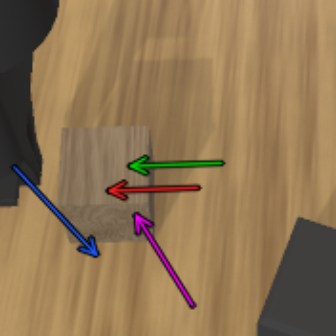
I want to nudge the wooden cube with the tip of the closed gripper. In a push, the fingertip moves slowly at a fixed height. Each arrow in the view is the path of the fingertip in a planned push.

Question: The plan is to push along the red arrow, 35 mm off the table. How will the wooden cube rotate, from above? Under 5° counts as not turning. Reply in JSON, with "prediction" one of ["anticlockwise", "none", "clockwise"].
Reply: {"prediction": "clockwise"}
